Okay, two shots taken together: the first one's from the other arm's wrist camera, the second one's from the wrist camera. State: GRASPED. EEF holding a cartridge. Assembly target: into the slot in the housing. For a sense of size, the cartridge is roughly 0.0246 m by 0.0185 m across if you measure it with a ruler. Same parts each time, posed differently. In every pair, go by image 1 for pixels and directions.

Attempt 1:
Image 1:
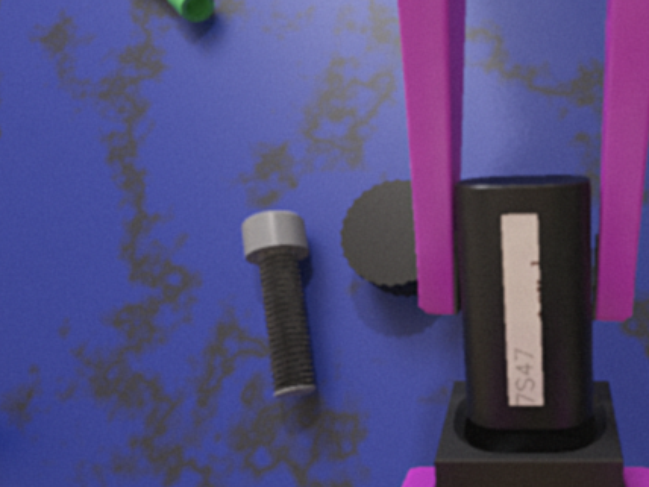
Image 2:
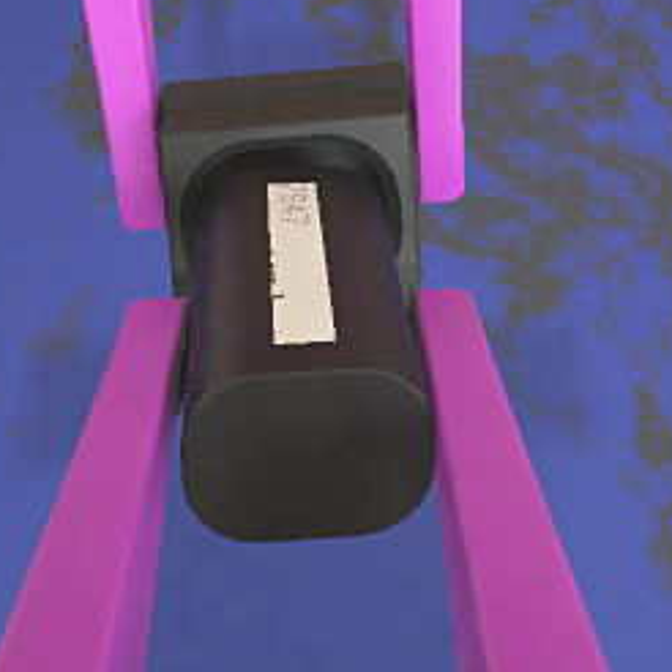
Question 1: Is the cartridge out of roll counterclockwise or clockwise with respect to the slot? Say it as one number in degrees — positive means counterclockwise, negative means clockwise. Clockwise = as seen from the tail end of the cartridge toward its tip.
-3

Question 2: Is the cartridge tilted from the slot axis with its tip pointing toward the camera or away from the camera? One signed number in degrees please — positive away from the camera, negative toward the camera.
-7

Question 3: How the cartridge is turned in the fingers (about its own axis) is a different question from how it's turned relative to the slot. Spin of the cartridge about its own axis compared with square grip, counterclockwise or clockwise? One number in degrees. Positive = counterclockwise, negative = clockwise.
0

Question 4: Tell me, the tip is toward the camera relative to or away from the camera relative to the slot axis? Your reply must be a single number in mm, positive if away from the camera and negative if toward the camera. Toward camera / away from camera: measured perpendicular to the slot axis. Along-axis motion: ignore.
0.6
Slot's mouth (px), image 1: [530, 415]
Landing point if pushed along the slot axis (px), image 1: [531, 413]
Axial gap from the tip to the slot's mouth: 1.4 mm

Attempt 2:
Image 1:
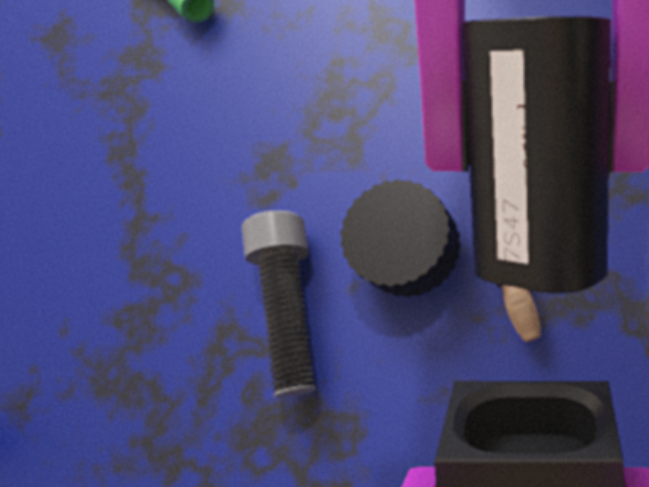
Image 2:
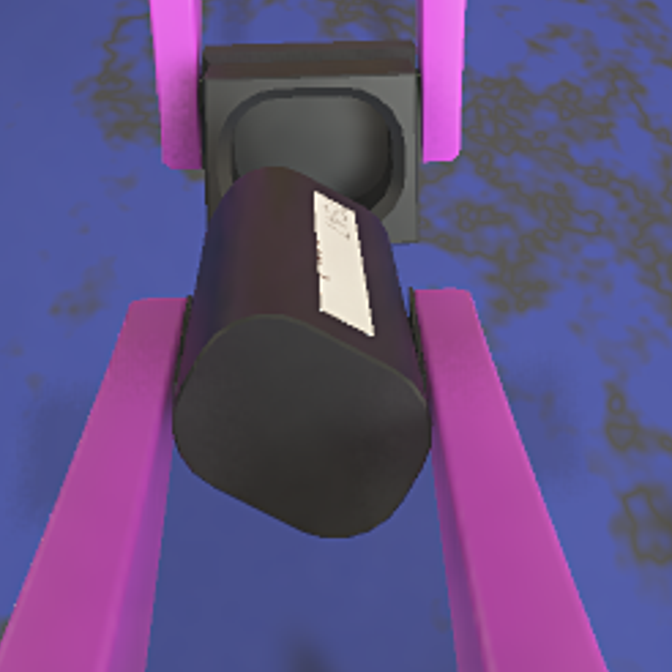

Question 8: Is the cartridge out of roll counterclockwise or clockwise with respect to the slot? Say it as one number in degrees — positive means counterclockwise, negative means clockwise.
-31

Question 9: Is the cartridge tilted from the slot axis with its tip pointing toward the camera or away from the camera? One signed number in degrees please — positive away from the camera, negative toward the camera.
-2

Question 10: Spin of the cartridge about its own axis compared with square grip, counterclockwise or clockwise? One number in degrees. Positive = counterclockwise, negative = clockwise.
-31

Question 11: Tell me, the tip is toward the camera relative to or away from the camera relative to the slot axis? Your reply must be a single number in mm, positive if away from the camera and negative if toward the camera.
3.7
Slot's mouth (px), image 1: [530, 415]
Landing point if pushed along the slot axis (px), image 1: [540, 405]
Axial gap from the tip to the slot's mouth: 28.6 mm

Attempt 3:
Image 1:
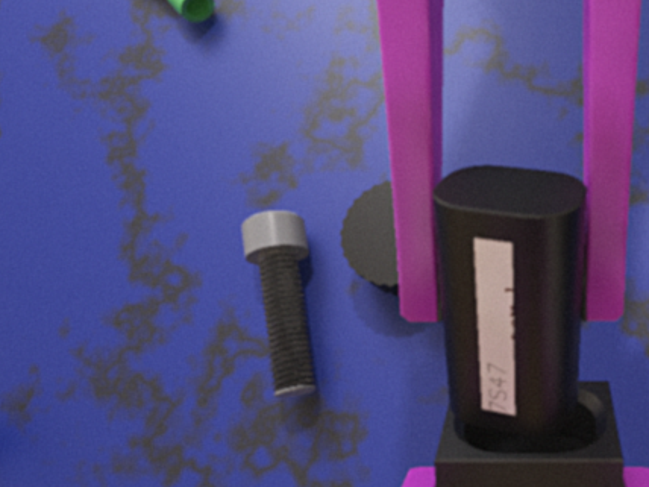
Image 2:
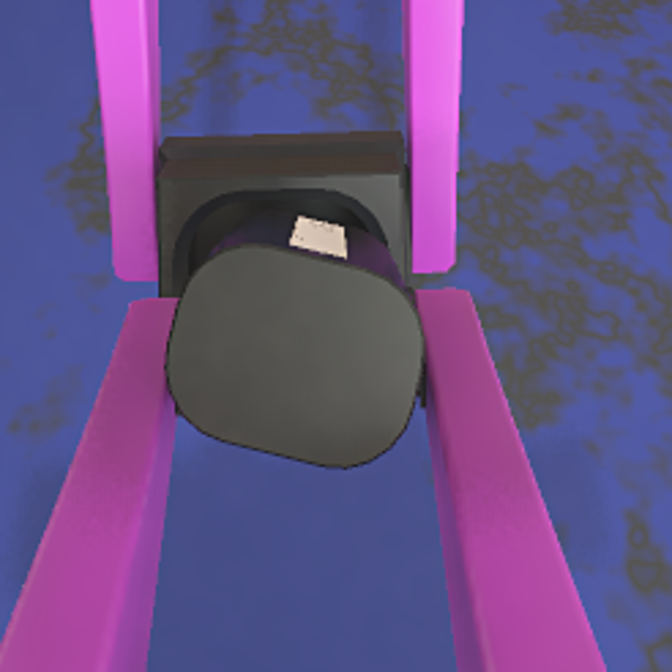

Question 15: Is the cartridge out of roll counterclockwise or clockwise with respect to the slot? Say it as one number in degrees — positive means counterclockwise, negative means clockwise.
-15

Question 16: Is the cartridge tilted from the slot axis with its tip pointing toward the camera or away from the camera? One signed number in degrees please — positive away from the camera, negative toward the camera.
10

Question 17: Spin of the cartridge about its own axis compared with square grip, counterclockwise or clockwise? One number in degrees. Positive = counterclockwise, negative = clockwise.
-15

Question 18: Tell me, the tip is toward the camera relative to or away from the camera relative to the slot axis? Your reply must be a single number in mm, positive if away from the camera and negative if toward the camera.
0.7
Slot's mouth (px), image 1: [530, 415]
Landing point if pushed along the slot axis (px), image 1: [514, 413]
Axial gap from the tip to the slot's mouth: 3.4 mm

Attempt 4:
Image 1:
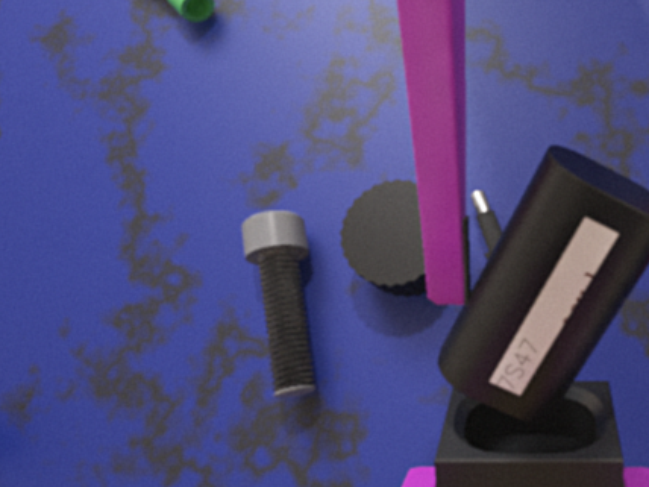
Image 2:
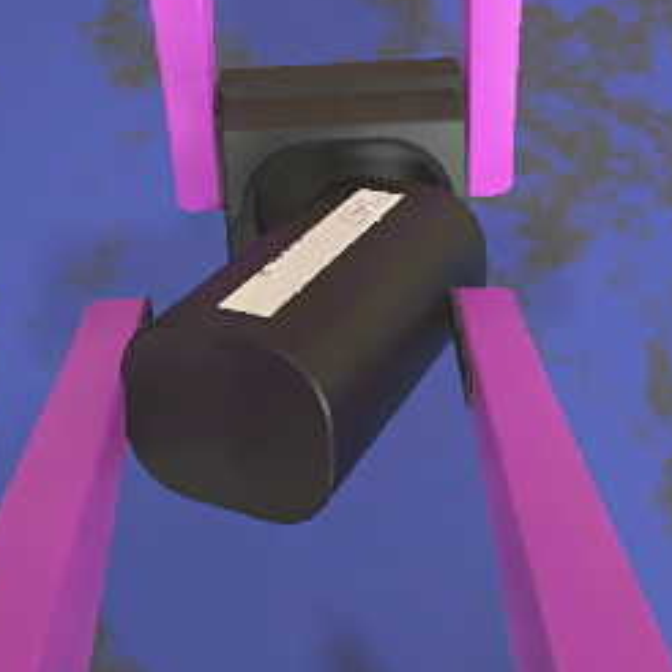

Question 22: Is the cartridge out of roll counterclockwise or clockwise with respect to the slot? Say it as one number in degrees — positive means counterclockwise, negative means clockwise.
0

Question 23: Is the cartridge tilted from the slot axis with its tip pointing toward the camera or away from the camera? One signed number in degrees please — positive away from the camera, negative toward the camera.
6

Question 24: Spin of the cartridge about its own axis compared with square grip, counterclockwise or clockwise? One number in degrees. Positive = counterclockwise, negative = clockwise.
1

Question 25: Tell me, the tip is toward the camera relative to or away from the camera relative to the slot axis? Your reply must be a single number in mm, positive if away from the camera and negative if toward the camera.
0.8
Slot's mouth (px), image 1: [530, 415]
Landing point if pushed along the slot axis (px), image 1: [497, 414]
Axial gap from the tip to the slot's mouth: 7.8 mm
